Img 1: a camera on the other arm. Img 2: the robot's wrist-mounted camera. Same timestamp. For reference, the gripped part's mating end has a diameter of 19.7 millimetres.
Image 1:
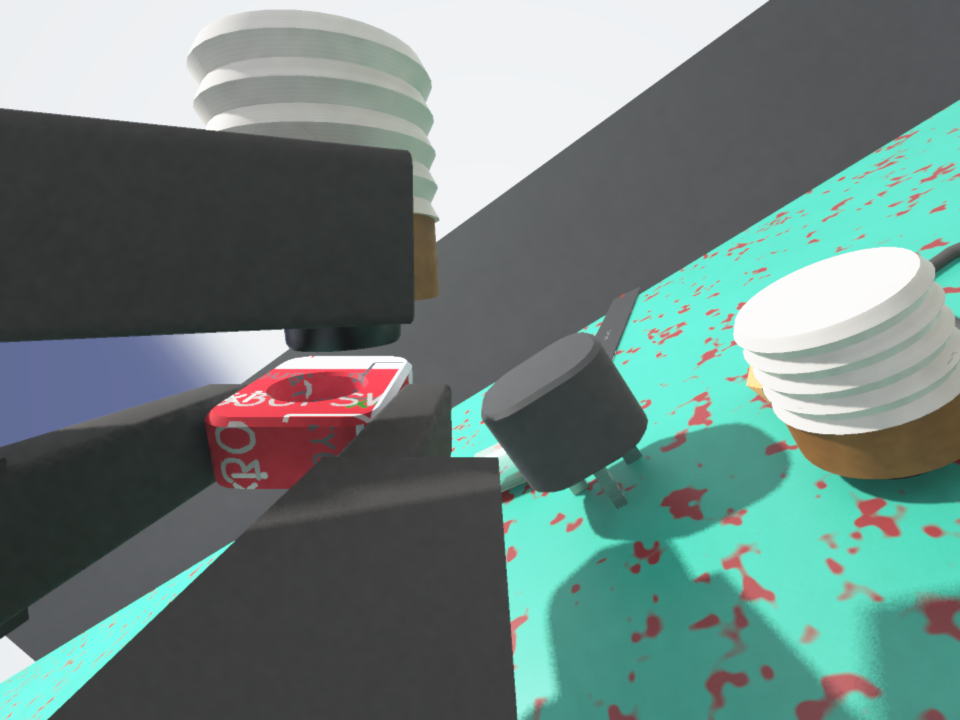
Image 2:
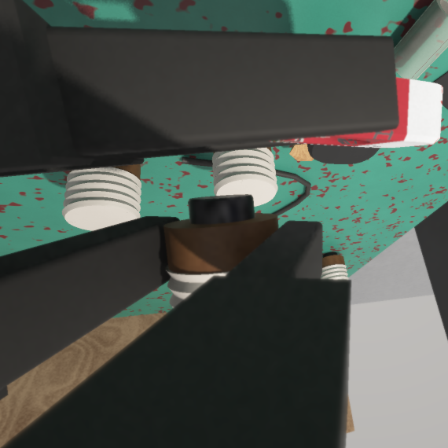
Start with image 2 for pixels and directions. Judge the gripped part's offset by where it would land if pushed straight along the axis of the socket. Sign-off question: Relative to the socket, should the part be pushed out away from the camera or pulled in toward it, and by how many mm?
In toward the camera, 12 mm
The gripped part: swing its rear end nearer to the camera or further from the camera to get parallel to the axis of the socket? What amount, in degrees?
Further, 2°
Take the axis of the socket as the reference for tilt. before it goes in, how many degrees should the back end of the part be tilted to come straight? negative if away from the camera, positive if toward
-2°
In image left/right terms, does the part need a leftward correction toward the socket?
No
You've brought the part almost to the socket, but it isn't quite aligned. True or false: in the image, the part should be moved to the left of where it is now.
False
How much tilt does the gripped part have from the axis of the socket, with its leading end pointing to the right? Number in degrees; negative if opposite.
-5
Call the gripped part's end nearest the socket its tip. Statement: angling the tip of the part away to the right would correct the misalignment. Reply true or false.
true
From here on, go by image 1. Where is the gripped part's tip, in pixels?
(345, 342)
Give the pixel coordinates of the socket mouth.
(318, 385)
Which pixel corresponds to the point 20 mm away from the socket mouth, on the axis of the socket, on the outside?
(310, 306)
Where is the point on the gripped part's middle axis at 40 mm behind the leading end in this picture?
(320, 96)
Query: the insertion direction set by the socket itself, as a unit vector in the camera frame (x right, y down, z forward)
[0.00, 0.96, 0.27]
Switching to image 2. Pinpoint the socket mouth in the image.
(330, 141)
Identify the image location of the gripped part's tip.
(221, 196)
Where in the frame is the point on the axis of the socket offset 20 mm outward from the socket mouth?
(329, 206)
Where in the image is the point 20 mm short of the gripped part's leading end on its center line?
(227, 257)
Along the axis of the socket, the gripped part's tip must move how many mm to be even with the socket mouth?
18 mm
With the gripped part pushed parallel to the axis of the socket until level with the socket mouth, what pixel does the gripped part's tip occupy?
(220, 138)
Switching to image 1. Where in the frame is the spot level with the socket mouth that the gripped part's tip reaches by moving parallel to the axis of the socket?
(353, 436)
